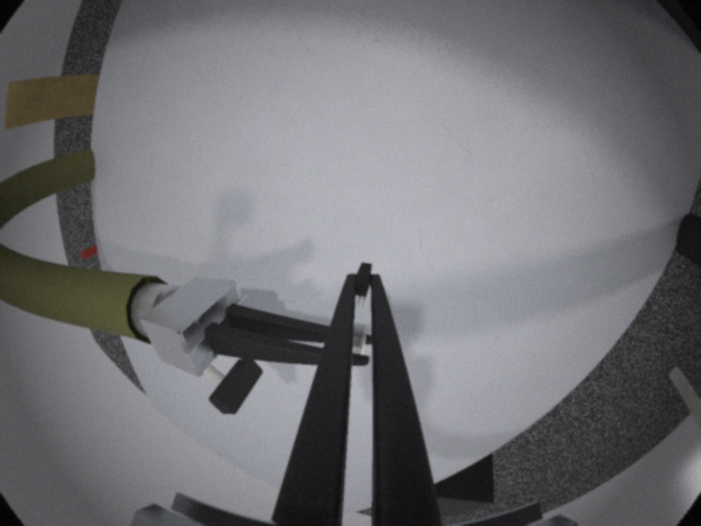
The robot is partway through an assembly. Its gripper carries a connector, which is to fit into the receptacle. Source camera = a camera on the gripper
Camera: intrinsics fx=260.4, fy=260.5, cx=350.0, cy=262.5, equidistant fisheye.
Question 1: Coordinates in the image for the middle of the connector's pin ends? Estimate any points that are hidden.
[362, 300]

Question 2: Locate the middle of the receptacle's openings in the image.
[359, 331]

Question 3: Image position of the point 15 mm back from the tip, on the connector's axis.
[364, 277]

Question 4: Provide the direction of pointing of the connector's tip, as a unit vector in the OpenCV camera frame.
[-0.05, 0.90, 0.43]

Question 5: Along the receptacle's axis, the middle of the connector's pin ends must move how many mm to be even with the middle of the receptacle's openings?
23 mm

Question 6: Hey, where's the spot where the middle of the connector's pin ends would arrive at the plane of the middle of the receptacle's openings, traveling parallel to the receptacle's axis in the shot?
[359, 331]

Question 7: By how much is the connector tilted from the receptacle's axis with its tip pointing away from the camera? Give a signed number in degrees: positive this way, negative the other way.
0

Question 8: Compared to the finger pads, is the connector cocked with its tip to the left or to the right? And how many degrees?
4 degrees left

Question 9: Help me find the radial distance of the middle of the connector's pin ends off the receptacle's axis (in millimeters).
0
